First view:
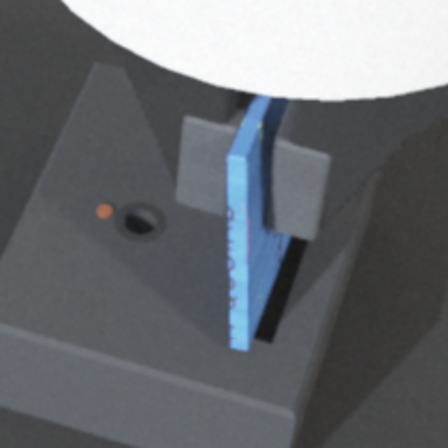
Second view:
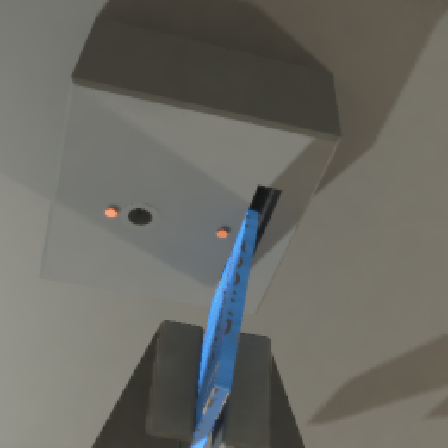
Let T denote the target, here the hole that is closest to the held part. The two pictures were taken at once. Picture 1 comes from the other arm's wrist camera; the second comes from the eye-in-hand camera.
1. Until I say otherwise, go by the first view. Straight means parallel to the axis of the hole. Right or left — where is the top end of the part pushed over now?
It is pushed over to the left.
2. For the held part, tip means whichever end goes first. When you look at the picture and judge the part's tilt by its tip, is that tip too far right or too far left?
The tip is too far right.
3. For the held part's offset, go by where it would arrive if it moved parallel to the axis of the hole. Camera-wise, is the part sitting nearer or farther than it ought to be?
nearer
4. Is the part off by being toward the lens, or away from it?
Toward the lens, 4.4 mm.
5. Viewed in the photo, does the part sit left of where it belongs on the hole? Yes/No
Yes
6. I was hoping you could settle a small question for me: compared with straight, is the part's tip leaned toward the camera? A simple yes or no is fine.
Yes
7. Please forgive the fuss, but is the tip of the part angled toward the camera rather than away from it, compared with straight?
Yes
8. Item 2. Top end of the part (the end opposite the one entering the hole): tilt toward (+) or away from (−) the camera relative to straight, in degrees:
-4.4°
